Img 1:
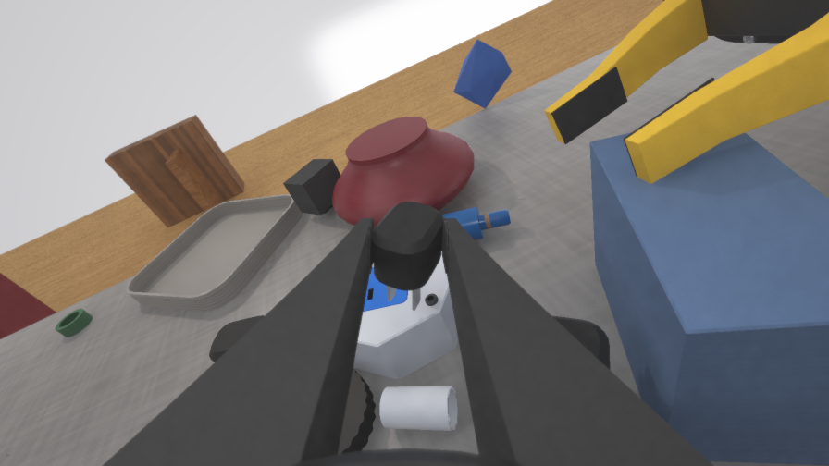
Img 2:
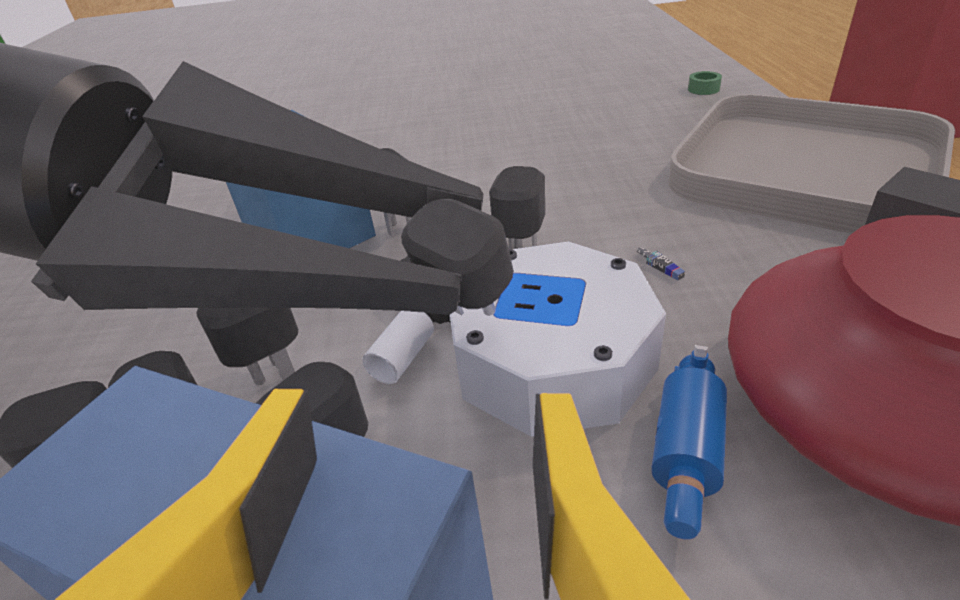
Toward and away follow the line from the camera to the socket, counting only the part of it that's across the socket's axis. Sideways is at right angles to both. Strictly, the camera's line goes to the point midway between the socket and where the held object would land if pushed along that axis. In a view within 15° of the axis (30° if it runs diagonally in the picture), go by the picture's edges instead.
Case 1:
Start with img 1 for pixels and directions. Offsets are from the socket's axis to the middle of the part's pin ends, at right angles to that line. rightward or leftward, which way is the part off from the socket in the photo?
rightward
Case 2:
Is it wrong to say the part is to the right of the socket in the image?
No
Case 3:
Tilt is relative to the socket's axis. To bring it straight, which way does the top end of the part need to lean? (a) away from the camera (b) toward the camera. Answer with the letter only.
a
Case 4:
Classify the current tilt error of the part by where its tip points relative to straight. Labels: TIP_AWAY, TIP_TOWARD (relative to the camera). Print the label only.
TIP_AWAY
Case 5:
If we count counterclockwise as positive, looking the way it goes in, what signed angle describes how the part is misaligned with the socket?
-23°
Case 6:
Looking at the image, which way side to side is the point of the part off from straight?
Left
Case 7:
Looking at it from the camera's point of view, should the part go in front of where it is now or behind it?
behind
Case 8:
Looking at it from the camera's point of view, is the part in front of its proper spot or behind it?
front
